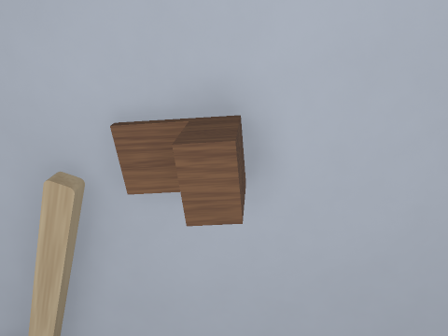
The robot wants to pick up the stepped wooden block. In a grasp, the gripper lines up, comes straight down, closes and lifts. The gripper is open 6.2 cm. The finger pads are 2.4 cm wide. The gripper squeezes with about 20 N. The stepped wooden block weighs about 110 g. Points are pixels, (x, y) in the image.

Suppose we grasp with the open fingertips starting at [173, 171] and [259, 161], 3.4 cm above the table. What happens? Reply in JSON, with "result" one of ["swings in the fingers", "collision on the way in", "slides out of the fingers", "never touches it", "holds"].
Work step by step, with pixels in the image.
Way in: clear.
The fingers overlap it by 3.5 cm from their tips.
Width at the pads: 3.8 cm
Once gripped, the pads press on it head-on.
Weight: about 110 g
Center of mass: [203, 165], 1.0 cm horizontally from the middle of where it's gripped
The pads can hold that.
Answer: {"result": "holds"}
